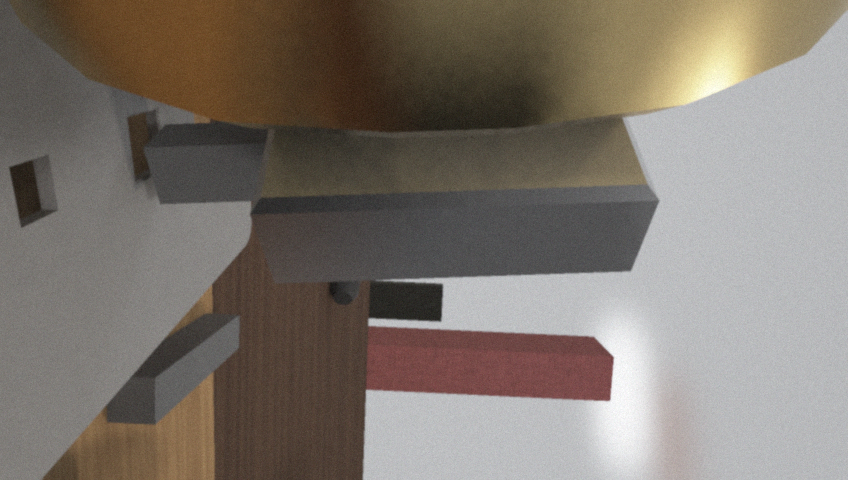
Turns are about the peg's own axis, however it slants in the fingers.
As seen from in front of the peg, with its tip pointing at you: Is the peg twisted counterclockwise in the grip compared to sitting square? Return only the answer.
yes

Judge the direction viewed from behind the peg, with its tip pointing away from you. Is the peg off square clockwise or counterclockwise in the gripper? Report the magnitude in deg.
clockwise, 18 deg

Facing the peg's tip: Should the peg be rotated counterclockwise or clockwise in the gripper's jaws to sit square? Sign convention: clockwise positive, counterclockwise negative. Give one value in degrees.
18

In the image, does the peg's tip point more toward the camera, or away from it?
away
